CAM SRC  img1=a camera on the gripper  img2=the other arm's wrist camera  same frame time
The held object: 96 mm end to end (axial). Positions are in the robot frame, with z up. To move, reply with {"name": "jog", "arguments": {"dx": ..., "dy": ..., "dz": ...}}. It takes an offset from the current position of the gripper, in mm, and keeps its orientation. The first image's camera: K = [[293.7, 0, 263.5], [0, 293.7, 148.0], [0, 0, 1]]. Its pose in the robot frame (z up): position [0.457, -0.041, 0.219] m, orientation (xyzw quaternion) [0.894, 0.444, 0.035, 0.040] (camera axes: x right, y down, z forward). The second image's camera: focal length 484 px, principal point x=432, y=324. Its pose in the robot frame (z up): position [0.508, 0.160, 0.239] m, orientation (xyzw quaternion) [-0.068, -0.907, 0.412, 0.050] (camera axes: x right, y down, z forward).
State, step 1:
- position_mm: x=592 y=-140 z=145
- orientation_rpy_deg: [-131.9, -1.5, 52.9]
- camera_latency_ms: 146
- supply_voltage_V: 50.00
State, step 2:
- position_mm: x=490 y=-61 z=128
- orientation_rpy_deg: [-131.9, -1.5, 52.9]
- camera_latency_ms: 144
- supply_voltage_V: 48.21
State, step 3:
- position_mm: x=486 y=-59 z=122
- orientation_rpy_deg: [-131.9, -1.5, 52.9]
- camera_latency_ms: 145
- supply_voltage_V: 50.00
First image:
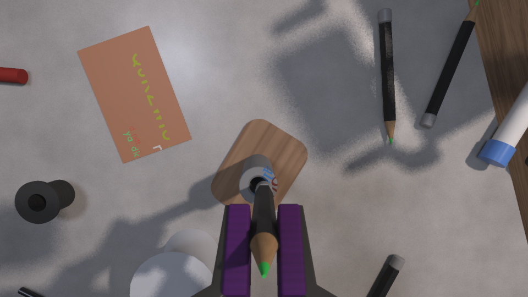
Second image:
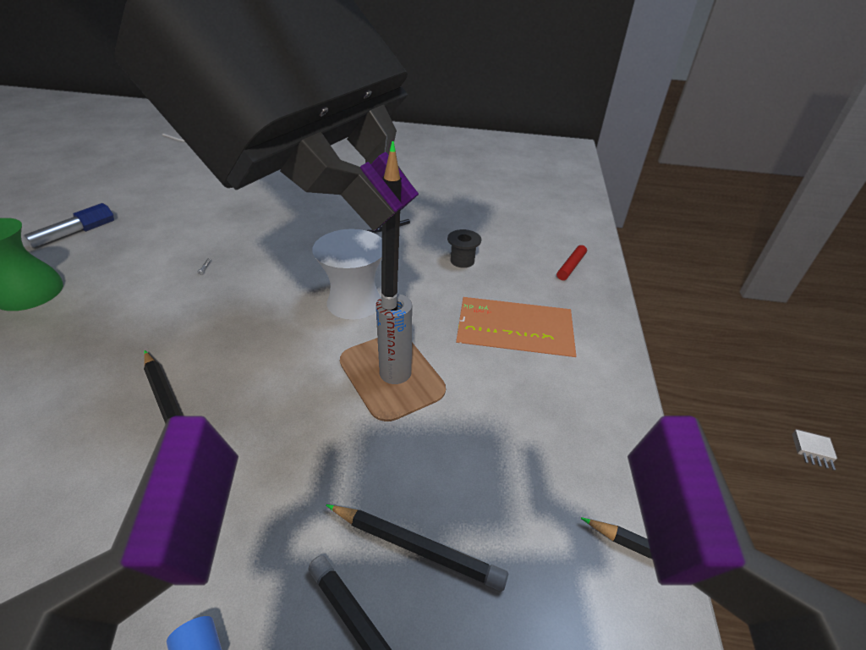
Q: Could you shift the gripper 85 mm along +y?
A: {"name": "jog", "arguments": {"dx": 0, "dy": 85, "dz": 0}}
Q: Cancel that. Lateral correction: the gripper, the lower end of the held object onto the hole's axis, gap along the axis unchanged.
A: {"name": "jog", "arguments": {"dx": -3, "dy": -2, "dz": 0}}
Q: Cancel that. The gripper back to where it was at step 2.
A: {"name": "jog", "arguments": {"dx": 4, "dy": -2, "dz": 6}}
